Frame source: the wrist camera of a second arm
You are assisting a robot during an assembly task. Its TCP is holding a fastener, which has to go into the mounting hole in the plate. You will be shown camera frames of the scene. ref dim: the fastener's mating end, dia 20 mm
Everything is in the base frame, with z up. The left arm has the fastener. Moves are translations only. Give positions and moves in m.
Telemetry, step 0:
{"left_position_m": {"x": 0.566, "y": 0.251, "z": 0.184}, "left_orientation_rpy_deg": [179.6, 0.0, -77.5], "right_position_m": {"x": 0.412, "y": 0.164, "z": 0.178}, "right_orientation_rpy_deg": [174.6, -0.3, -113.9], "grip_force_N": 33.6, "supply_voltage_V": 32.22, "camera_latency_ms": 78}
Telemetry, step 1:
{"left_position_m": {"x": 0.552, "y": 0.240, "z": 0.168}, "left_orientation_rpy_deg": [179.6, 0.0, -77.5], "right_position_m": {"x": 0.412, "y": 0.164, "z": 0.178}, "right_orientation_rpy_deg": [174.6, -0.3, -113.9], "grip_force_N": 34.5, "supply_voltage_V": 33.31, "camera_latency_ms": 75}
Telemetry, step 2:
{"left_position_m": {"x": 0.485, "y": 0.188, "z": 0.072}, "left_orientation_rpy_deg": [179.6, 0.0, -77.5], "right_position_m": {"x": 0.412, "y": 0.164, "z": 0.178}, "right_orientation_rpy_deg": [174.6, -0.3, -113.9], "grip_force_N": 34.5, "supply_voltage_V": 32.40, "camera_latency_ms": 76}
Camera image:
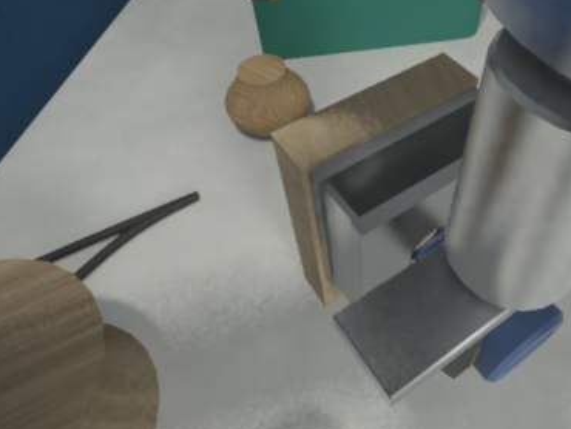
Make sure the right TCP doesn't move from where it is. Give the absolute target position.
{"x": 0.412, "y": 0.164, "z": 0.178}
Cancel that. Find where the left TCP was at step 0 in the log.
{"x": 0.566, "y": 0.251, "z": 0.184}
